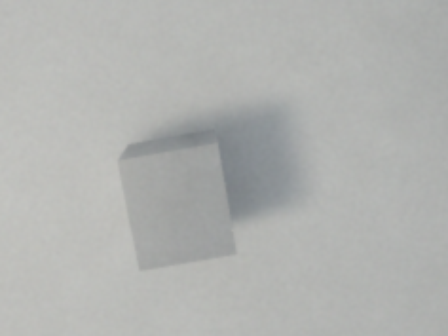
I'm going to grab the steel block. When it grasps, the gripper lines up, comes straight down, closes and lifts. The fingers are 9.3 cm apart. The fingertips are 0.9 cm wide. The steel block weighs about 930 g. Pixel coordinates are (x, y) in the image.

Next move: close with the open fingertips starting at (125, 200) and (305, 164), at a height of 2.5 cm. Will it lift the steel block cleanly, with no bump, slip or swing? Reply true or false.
true
